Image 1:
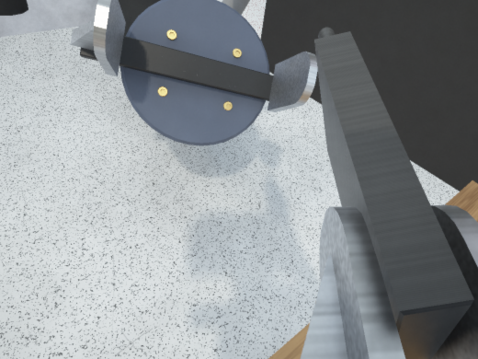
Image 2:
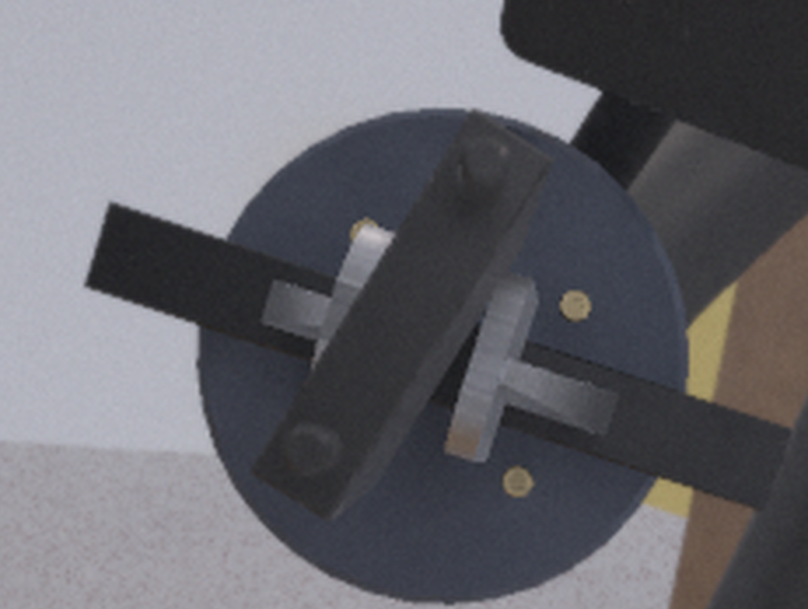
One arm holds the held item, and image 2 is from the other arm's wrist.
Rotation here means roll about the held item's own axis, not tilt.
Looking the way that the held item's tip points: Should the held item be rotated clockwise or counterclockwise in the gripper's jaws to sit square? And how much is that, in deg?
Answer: 14° clockwise

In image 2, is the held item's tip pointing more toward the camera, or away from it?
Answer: toward
